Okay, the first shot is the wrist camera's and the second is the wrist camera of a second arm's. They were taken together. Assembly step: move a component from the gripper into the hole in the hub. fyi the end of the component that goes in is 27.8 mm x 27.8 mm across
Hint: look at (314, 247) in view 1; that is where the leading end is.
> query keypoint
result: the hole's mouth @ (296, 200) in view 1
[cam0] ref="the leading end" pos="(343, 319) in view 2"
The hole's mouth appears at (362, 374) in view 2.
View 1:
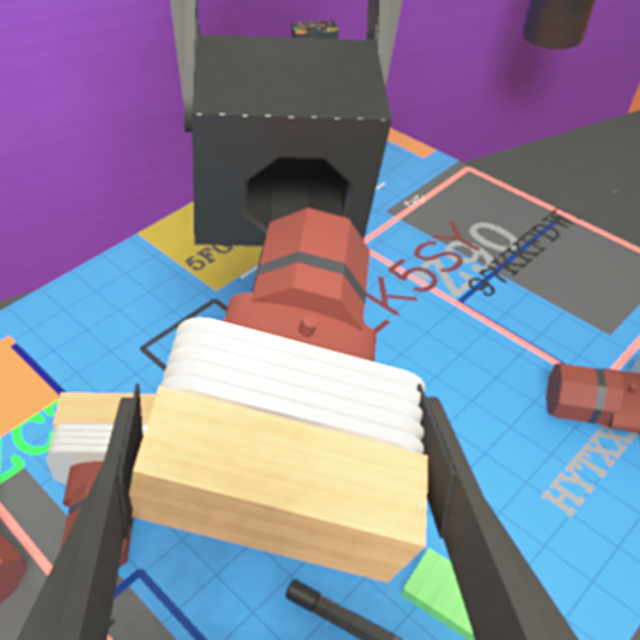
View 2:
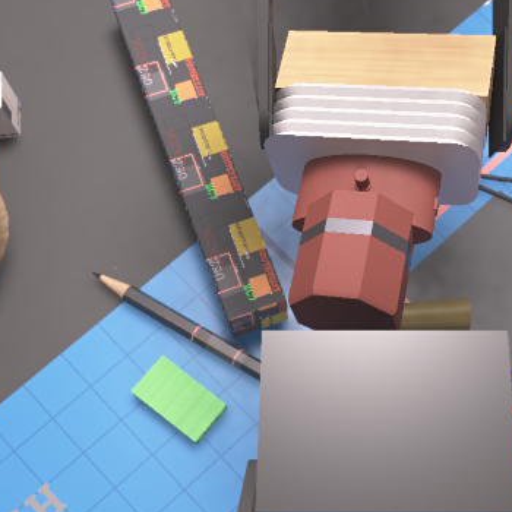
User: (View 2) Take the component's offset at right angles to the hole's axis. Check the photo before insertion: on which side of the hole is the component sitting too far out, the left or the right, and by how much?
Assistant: The left, 4.6 mm

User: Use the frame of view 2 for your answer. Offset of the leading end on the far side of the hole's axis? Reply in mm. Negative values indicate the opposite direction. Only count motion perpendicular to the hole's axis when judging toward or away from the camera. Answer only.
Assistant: +2.8

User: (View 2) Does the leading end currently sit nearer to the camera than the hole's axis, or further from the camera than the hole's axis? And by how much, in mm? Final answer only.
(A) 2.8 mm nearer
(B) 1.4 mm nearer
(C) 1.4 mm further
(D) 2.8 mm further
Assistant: D

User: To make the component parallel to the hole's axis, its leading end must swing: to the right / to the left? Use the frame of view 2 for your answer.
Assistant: right

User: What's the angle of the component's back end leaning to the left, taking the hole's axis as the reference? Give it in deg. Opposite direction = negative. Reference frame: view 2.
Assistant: -10

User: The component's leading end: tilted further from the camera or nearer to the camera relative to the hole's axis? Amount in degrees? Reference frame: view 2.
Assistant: 0 deg
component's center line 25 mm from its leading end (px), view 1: (303, 316)
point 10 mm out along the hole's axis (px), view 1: (298, 224)
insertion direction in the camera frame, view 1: [0.01, -0.77, 0.63]
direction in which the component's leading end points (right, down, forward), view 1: [0.18, -0.75, 0.63]
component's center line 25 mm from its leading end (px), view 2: (360, 234)
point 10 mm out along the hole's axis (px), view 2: (362, 337)
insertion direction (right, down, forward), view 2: [0.00, 0.94, -0.33]
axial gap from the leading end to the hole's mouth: 15.9 mm
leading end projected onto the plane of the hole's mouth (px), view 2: (343, 378)
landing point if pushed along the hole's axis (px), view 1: (311, 208)
